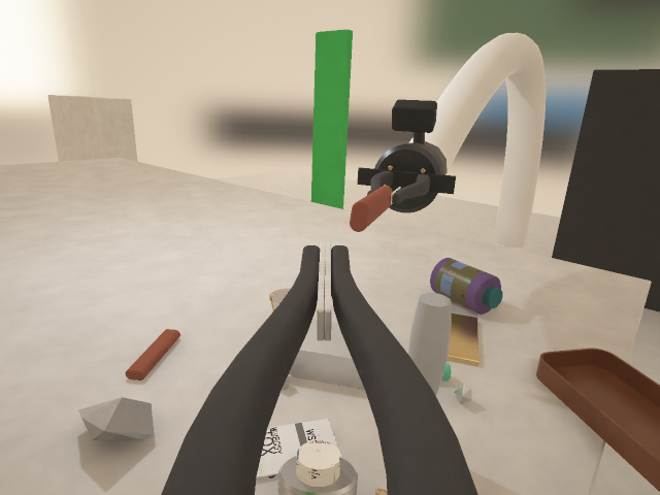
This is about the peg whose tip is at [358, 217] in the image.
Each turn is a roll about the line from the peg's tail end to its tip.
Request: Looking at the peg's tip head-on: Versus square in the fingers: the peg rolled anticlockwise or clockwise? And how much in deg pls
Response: clockwise, 5 deg
